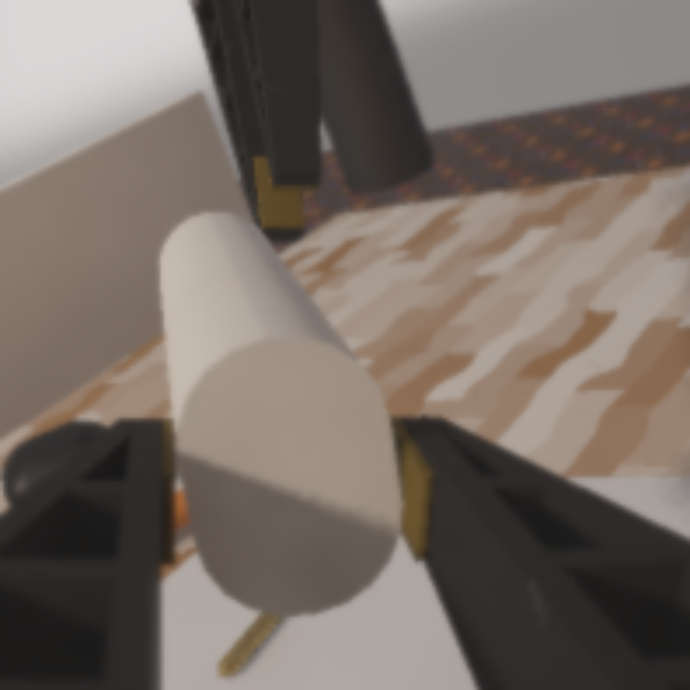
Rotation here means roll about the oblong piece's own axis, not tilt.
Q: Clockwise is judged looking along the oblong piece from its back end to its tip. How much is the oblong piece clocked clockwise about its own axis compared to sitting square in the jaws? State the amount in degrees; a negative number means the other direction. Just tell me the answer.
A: -11

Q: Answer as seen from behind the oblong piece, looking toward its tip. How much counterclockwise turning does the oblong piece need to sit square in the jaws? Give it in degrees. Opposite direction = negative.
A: -11

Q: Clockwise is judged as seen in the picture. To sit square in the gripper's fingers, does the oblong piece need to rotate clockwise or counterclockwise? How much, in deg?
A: clockwise, 11°
